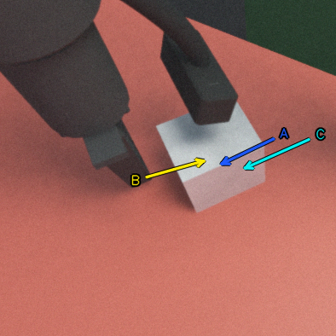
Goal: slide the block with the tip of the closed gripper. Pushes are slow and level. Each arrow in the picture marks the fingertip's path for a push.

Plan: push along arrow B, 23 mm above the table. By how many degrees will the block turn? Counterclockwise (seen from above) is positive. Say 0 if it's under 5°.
0

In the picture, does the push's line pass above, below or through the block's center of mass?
Through it

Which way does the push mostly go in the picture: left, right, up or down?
right

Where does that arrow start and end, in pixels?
From (146, 177) to (203, 161)
